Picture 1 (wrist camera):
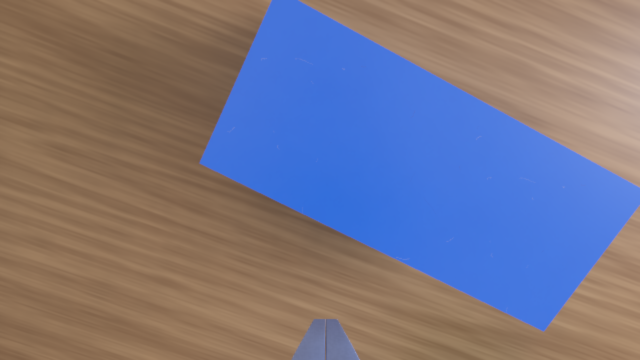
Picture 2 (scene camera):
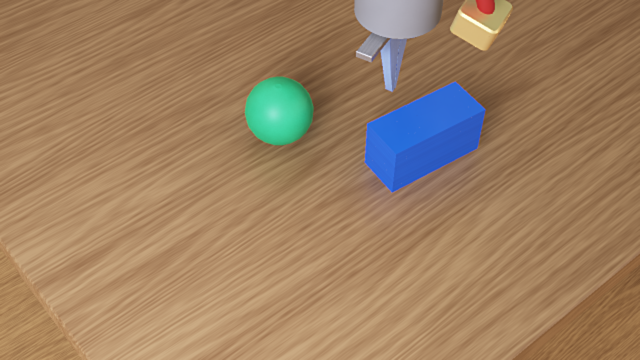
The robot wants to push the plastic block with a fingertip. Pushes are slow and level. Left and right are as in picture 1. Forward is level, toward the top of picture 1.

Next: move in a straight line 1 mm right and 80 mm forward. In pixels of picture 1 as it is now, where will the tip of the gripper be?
[331, 24]

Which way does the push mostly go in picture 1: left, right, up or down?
up

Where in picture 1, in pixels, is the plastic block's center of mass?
[403, 157]

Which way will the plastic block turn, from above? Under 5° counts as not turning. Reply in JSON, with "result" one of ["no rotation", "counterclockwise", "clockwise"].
{"result": "clockwise"}

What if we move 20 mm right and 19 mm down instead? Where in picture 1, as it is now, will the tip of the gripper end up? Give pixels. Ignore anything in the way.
[387, 292]

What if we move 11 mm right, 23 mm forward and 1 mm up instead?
[365, 254]
